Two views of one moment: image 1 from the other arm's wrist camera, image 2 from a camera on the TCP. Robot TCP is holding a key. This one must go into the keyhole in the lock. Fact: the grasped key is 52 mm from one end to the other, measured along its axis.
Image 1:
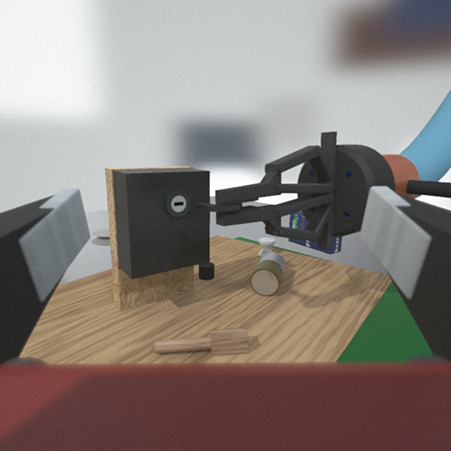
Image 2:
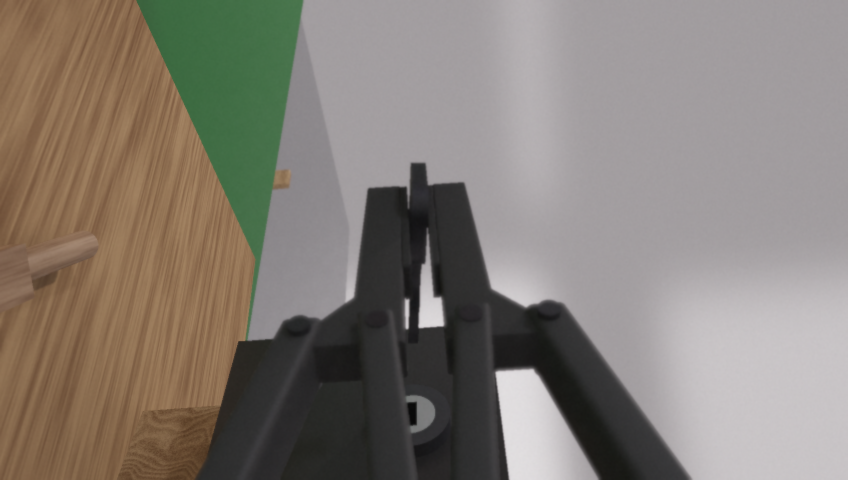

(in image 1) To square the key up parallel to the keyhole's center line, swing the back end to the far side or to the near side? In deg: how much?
Far side, 6.8 deg
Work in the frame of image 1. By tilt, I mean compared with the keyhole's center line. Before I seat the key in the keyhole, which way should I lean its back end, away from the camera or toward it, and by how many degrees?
Away from the camera, by 6.8 degrees.
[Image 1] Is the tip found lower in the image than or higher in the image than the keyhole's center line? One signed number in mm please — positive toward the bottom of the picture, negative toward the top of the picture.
-3.8
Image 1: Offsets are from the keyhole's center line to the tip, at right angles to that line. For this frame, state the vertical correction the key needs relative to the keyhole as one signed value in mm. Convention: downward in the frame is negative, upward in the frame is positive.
-3.8 mm
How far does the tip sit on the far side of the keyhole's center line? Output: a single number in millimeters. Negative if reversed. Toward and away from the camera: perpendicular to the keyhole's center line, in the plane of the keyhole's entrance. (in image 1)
0.0
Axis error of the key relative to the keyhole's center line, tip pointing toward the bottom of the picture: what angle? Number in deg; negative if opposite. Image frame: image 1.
5.2
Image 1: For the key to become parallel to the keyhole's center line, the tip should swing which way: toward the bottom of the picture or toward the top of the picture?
Up
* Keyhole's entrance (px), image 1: (178, 203)
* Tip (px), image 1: (198, 205)
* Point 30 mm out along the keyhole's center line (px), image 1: (195, 209)
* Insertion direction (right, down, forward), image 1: [-0.58, -0.20, 0.79]
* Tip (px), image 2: (413, 340)
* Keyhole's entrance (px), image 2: (411, 413)
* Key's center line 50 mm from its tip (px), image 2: (418, 182)
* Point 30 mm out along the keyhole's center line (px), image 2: (401, 344)
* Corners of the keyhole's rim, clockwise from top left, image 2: (406, 402), (417, 401), (417, 425), (405, 426)
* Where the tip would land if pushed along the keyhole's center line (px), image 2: (423, 416)
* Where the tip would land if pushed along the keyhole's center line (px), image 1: (180, 199)
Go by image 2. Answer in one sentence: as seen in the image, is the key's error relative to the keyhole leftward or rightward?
Its error is rightward.
